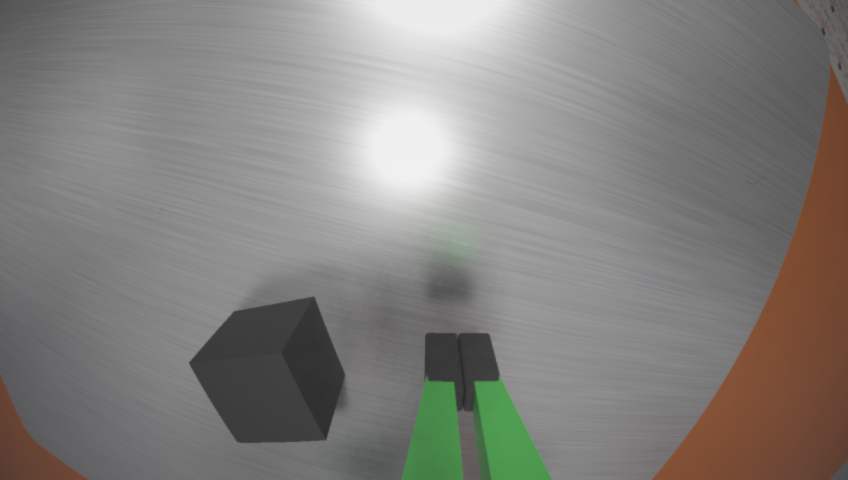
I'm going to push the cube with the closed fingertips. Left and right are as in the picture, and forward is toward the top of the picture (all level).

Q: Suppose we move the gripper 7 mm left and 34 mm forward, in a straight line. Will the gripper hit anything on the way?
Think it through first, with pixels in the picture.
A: Path of the gripper's tip: (457, 343) to (436, 233)
Height above the table: 18 mm to 18 mm
Nothing is in the way.
Answer: No.
